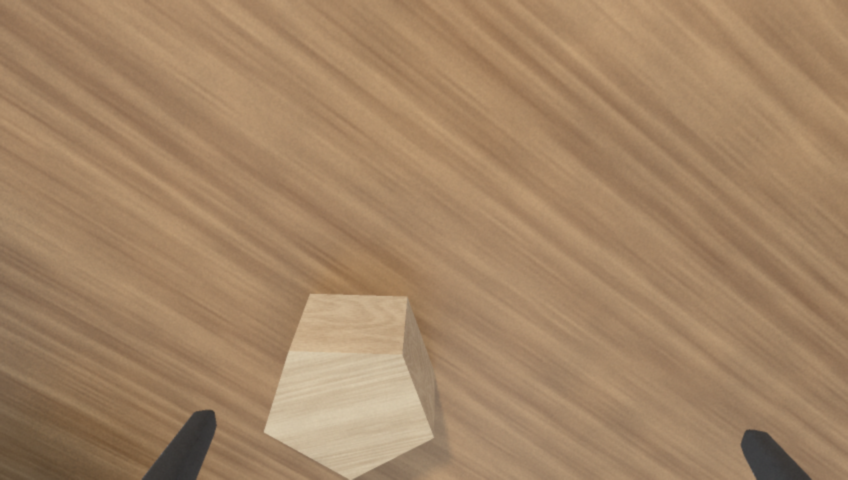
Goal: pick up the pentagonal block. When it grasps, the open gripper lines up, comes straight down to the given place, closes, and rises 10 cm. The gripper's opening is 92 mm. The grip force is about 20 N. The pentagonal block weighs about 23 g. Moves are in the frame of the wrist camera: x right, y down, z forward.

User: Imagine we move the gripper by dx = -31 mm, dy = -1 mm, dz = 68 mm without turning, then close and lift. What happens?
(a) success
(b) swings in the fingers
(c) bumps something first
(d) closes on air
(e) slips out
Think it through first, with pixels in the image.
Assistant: Open fingertips: [189, 343] and [508, 355]
Their height above the table: 8 mm
Way in: clear.
The fingers overlap it by 20 mm from their tips.
Width at the pads: 38 mm
Once gripped, the pads press on it about 20° from head-on.
Weight: about 23 g
Center of mass: [354, 379], 6 mm horizontally from the middle of where it's gripped
The pads can hold that.
Answer: a
